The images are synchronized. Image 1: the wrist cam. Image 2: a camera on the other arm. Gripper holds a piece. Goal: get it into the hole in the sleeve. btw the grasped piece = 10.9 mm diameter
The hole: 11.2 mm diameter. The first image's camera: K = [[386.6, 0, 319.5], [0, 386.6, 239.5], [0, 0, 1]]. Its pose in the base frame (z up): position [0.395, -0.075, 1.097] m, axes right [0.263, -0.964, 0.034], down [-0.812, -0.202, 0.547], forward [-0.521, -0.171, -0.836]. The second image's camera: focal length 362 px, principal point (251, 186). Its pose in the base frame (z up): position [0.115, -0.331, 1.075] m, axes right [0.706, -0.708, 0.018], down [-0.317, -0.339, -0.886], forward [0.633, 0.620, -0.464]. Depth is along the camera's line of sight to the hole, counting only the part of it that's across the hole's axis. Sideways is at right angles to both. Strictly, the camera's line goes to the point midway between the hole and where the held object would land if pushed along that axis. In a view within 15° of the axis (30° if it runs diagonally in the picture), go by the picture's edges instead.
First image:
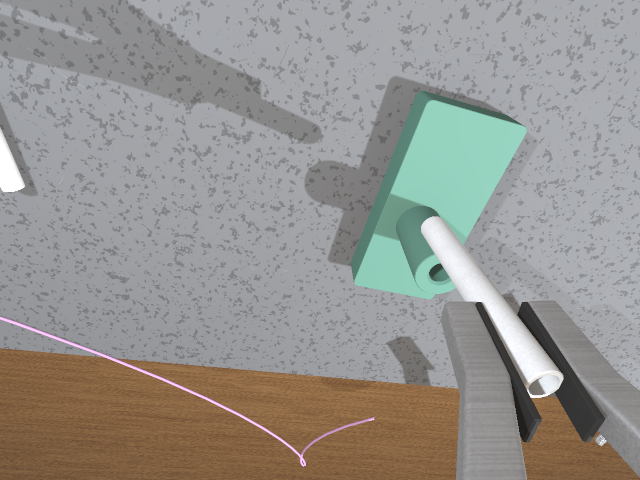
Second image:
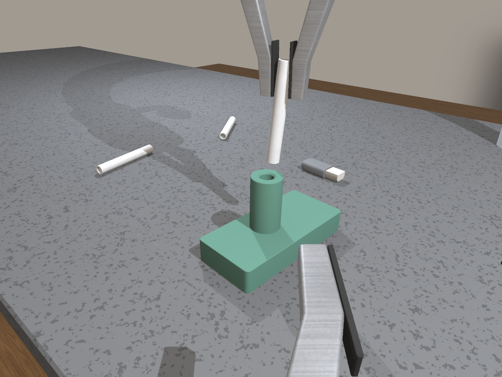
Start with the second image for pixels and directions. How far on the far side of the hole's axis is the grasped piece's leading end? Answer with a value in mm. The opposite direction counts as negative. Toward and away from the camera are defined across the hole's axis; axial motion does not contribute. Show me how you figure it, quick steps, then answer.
The second image: tip at (272, 161), hole at (266, 176)
The first image: tip at (433, 227), hole at (441, 274)
Let g be the gap along the axis, d the offset away from the second image's camera, and s the offset to the right in the second image
s ≈ 4.0 mm
In the second image it looks 12.6 mm out along the axis: 0.9 g + 0.44 d = 12.6
In the first image it looks -19.9 mm out along the axis: 0.67 g - 0.74 d + 0.03 s = -19.9
Solving: g = 0.5 mm, d = 27.5 mm
=> +27.5
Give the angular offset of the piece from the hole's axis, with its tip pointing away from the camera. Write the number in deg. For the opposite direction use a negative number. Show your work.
If it were straight, the piece would be seen about 66° from end-on
It's seen about 65° from end-on
Its back end leans 66 - 65 = 1° nearer to the camera, so its tip points further from the camera
=> +1
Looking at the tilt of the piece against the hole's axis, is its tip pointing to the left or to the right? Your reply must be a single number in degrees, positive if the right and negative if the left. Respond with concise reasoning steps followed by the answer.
Tip at (272, 161)
50 mm back along its center line: (280, 101)
If it were straight, that would be at (275, 101)
The difference has a component of 4.8 px to the right
At about 1.31 px/mm, that's 4.8 / 1.31 = 3.7 mm
Its back end leans asin(3.7 / 50) = 4° that way, so its tip points to the left
=> -4
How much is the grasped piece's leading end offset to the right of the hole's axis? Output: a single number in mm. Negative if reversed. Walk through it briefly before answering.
Tip at (272, 161), hole at (266, 176)
Gap along the axis ≈ 0.6 mm
Pushed straight in, it lands at (272, 161)
Its miss has a component of 5.0 px to the right
Scale that way ≈ 1.25 px/mm
Offset = 5.0 / 1.25 = 4.0 mm
=> +4.0
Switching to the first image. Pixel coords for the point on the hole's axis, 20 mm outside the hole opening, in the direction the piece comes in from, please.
(455, 302)
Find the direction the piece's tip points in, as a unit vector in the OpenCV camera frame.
[-0.11, -0.53, 0.84]
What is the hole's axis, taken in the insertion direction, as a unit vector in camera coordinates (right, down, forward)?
[-0.03, -0.55, 0.84]
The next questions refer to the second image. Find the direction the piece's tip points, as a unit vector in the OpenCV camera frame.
[-0.09, 0.87, 0.49]
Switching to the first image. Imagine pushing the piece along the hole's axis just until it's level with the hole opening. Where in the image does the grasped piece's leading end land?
(432, 226)
